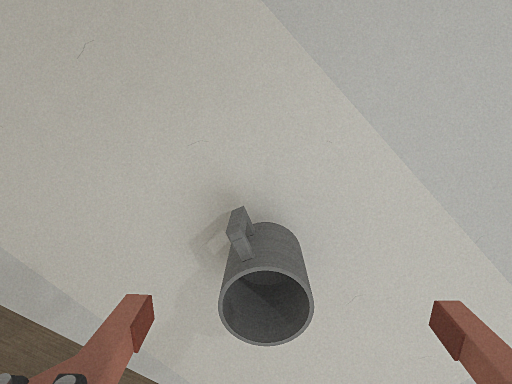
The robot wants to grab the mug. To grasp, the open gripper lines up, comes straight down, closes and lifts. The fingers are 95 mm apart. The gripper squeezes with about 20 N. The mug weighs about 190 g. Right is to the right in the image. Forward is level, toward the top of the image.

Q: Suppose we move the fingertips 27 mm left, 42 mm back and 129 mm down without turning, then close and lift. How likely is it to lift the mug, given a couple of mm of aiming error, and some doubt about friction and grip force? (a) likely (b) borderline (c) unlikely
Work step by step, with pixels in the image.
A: Open fingertips: [183, 241] and [299, 243]
Their height above the table: 54 mm
Way in: clear.
The fingers overlap it by 14 mm from their tips.
Width at the pads: 16 mm
Once gripped, the pads press on it head-on.
Weight: about 190 g
Center of mass: [262, 268], 40 mm horizontally from the middle of where it's gripped
The pads can hold that.
Answer: a

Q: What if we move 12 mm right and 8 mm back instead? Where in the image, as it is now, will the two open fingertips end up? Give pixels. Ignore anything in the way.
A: [190, 326] and [462, 332]

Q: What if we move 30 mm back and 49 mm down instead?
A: [192, 290] and [369, 293]

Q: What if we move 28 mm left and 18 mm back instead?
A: [83, 345] and [343, 351]
